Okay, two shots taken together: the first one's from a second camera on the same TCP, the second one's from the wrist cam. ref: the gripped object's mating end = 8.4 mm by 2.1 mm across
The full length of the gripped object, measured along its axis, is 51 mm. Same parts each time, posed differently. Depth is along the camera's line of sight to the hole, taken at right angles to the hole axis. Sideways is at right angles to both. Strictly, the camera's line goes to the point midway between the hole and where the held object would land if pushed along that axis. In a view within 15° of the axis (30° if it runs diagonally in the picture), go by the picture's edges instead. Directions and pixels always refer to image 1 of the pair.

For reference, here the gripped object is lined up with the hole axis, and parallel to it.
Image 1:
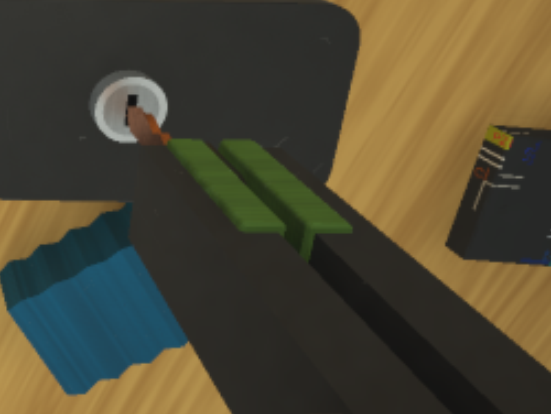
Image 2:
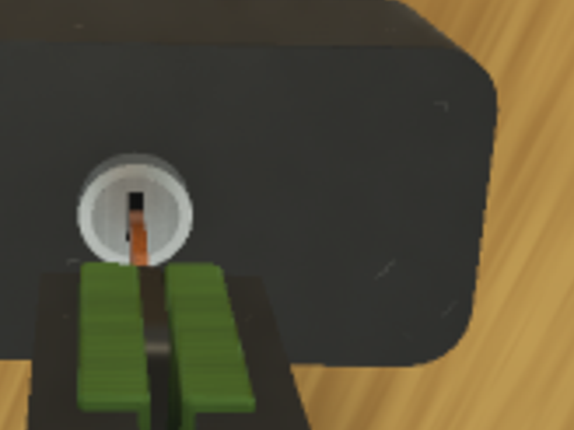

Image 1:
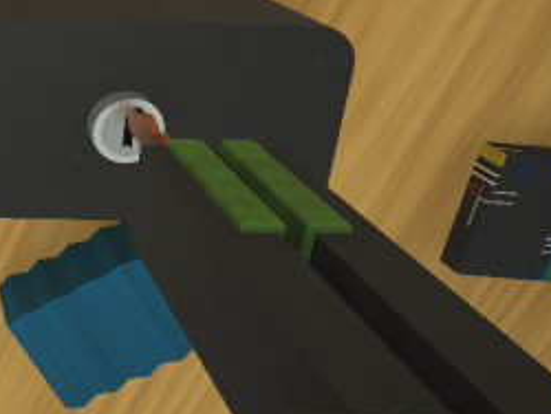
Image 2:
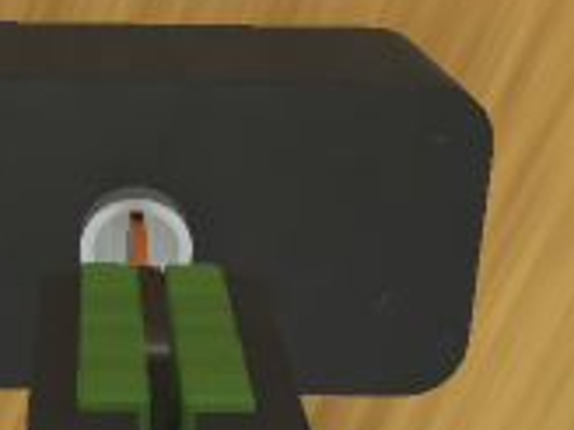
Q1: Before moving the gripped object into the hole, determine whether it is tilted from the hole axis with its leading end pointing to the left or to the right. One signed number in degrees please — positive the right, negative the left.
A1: 0
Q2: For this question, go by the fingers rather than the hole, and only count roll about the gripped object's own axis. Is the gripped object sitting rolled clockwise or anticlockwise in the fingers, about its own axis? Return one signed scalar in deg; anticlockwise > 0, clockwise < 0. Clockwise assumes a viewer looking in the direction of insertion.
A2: 0
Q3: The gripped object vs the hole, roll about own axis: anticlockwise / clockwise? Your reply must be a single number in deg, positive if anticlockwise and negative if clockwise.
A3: 0
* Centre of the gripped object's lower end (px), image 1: [131, 110]
